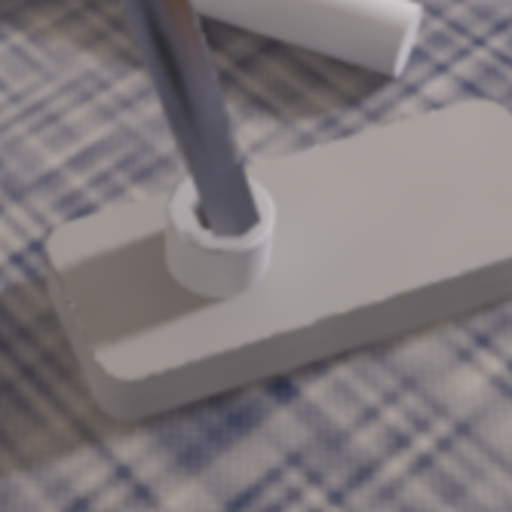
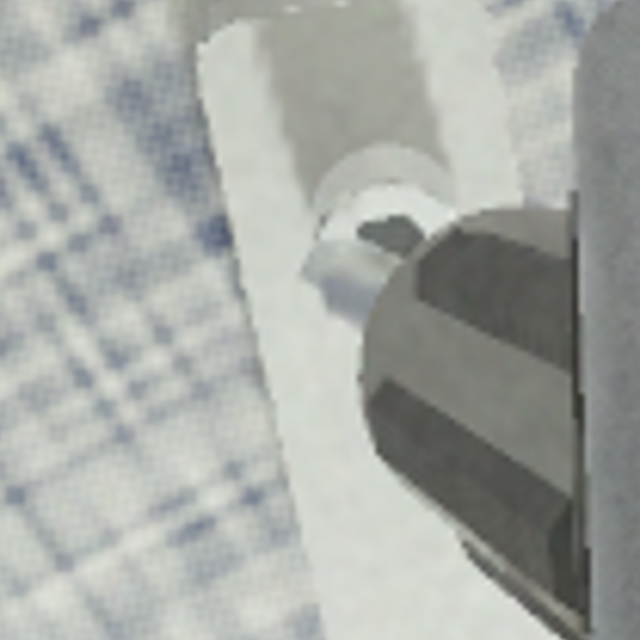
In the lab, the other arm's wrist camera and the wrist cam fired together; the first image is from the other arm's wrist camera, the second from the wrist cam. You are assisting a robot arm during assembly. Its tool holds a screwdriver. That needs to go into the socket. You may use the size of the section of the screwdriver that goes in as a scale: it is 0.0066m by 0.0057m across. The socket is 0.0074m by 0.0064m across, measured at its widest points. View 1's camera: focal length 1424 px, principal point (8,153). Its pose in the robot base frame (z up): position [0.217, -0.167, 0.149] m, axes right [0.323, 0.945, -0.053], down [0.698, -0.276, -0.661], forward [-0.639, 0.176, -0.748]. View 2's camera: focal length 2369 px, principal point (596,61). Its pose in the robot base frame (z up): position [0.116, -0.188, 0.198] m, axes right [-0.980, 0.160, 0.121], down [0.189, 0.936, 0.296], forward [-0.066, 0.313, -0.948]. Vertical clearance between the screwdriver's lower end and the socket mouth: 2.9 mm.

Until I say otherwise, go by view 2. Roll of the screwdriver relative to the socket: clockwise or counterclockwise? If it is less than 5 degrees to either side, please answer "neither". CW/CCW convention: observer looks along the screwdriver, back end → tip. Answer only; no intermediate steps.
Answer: clockwise

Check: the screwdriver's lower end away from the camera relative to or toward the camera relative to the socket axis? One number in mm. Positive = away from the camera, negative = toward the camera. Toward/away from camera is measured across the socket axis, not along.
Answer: 0

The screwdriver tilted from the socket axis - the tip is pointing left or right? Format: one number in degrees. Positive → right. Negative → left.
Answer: -12.1

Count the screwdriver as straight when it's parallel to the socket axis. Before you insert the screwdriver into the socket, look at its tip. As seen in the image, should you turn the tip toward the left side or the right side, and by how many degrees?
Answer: The right side, 12.1 degrees

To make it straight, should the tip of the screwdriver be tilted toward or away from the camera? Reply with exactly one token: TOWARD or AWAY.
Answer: TOWARD

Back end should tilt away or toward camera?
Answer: away

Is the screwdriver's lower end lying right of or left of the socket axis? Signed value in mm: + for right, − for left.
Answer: -4

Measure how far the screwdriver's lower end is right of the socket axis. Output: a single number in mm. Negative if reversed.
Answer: -4
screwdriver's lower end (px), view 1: (234,222)
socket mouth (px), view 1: (220,209)
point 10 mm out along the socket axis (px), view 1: (226,153)
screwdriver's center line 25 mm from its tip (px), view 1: (175,52)
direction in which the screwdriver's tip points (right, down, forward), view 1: [0.34, 0.73, 0.59]
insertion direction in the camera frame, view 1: [0.05, 0.66, 0.75]
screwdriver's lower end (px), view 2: (337,273)
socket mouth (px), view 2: (390,254)
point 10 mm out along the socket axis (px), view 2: (395,302)
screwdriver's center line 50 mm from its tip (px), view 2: (510,363)
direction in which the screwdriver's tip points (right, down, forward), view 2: [-0.31, -0.02, 0.95]
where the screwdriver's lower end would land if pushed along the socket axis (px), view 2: (336,259)
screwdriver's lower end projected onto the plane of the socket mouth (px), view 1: (233,237)

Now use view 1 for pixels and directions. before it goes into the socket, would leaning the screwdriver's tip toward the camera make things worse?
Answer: yes

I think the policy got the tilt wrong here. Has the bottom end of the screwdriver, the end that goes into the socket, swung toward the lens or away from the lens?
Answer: toward
